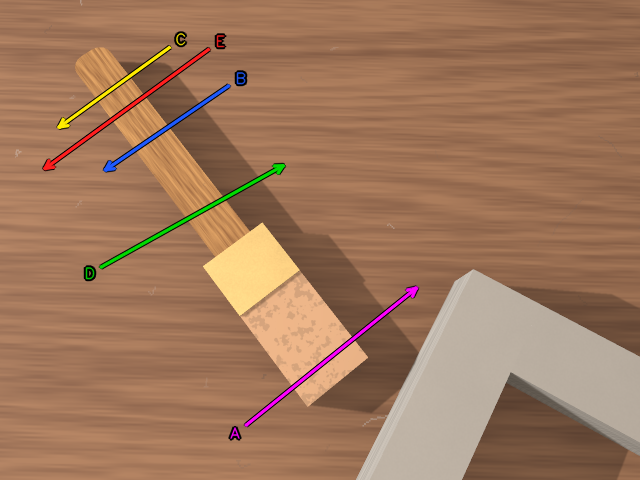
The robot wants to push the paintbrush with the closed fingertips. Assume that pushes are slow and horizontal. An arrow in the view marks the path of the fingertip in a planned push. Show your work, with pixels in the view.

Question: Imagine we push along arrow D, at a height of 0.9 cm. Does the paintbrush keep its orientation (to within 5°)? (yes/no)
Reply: Center of mass: [221, 229]
Path: [101, 266] to [283, 165]
Looking along the push, its line passes 1.1 cm left of the center of mass.
Pushing on the left turns it clockwise.
Answer: no
